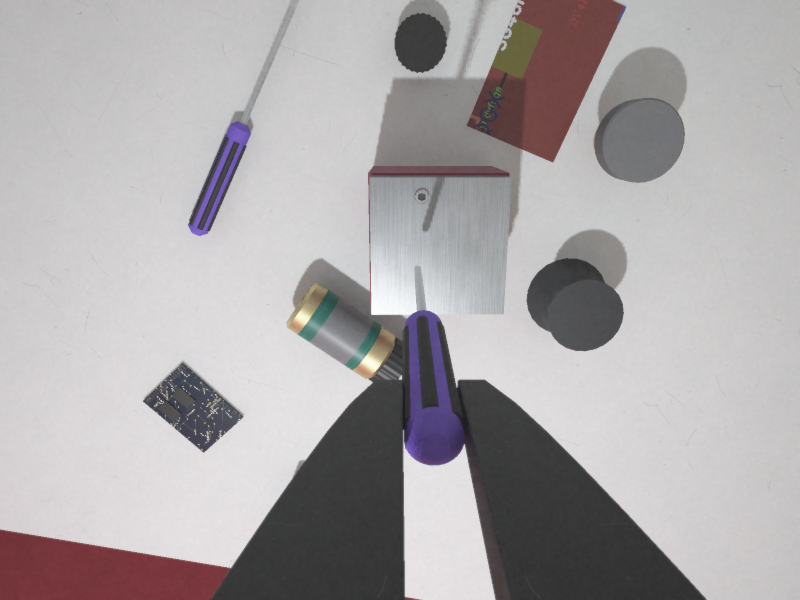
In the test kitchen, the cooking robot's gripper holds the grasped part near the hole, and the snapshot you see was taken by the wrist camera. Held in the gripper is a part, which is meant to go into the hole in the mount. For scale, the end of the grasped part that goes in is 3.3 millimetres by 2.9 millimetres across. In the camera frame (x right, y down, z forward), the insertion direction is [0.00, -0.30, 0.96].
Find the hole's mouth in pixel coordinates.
(421, 196)
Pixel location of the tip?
(417, 268)
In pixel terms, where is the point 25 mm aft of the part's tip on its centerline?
(419, 283)
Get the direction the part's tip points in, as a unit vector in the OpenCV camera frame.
[0.01, -0.29, 0.96]
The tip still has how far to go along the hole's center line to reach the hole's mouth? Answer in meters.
Unclear when looking along the axis: roughly 0.0000 to 0.0230 m. A side view would help.
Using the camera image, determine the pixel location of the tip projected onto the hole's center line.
(423, 202)
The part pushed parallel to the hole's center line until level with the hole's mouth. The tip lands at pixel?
(416, 258)
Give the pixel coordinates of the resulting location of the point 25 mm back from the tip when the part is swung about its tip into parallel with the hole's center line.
(419, 284)
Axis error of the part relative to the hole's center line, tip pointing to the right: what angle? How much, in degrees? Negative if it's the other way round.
0
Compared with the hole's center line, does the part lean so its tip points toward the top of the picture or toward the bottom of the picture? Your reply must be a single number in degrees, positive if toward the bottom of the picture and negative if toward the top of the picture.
0
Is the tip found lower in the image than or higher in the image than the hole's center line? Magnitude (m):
0.0291 m lower
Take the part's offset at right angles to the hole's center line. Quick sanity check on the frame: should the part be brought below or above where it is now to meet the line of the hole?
Above
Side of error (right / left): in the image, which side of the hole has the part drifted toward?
Left
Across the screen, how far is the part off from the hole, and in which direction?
2.2 mm to the left
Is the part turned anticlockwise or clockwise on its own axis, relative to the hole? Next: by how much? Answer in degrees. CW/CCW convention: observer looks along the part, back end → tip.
Unclear from this view: probably between 14 degrees clockwise and 19 degrees anticlockwise. A closer look or another angle would help.
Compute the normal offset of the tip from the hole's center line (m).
0.0292
